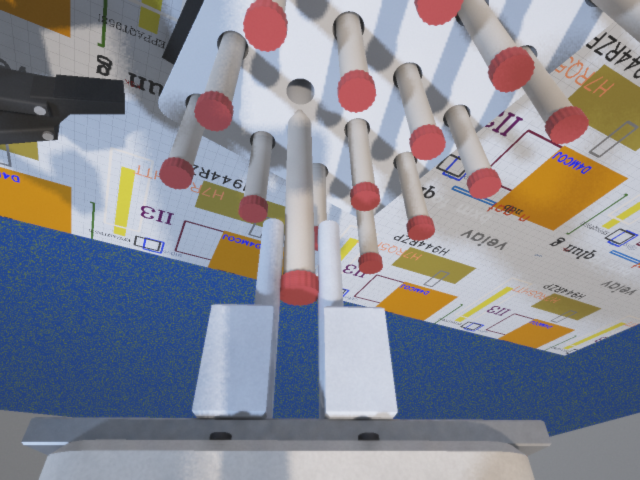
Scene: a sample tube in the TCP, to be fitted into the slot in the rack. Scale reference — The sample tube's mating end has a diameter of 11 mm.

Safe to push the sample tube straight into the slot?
Not yet. Swing the sample tube's rear end 2° towards the camera, pivoting on its tip. Then push it straight in.

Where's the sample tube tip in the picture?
[299, 111]

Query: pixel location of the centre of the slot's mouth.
[300, 91]

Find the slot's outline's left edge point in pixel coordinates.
[286, 90]

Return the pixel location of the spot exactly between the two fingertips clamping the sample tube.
[301, 229]

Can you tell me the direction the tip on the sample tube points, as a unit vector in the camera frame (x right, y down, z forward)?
[-0.03, -0.80, 0.60]

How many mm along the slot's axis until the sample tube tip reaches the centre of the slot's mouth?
16.2 mm

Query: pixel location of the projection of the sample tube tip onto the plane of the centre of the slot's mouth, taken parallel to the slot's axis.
[300, 93]

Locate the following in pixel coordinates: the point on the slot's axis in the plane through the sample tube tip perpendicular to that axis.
[299, 109]
